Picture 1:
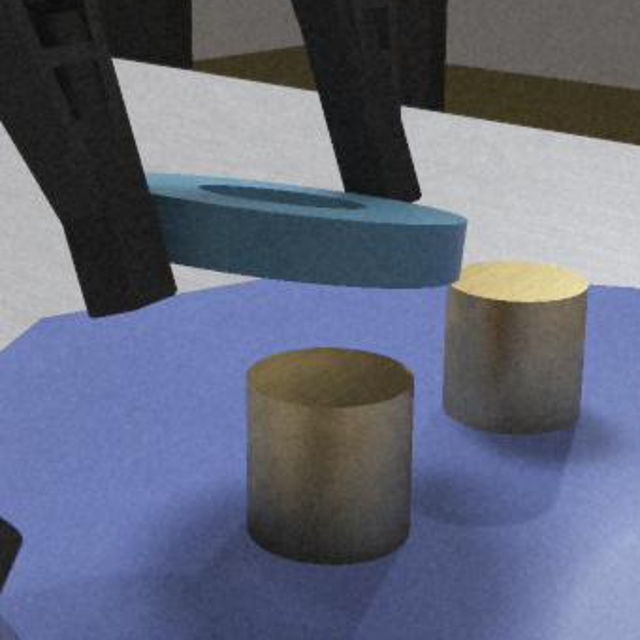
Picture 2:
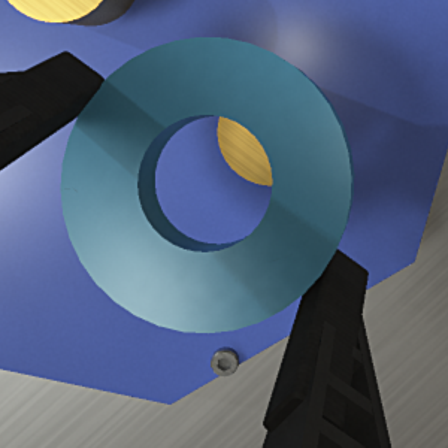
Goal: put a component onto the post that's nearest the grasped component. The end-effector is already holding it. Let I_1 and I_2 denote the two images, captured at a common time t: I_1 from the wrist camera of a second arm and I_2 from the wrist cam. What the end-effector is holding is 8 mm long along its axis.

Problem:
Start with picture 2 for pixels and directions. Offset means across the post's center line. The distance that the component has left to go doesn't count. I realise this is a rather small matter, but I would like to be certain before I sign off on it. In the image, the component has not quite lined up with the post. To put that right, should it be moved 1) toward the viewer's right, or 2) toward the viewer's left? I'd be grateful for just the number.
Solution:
1
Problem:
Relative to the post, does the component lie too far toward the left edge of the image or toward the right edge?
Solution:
It lies too far toward the left edge.
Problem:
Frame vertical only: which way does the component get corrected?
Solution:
Toward the top
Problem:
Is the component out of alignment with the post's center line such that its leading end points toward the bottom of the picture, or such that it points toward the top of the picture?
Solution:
Down
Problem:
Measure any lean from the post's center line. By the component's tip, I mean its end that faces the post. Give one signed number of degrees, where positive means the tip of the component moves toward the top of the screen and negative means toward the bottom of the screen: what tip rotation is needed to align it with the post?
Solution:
7
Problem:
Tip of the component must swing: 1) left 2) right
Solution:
1
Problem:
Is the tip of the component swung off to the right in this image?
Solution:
Yes.
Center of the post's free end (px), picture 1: (329, 375)
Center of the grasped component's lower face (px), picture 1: (275, 255)
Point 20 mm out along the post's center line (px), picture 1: (331, 228)
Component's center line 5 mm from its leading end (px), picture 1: (280, 218)
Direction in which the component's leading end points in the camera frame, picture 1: [-0.11, 0.98, 0.13]
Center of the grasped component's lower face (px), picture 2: (217, 179)
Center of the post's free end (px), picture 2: (272, 132)
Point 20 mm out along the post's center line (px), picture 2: (269, 146)
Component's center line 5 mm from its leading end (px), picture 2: (209, 181)
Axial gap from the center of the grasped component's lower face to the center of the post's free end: 13.9 mm
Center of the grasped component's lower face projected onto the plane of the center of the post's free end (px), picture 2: (225, 165)
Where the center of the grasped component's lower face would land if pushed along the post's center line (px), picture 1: (275, 351)
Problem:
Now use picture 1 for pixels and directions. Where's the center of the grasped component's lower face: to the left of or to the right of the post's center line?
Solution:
Left
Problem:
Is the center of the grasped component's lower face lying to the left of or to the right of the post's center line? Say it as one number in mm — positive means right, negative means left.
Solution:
-7.3
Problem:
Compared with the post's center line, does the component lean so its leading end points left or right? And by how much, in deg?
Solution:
7° left
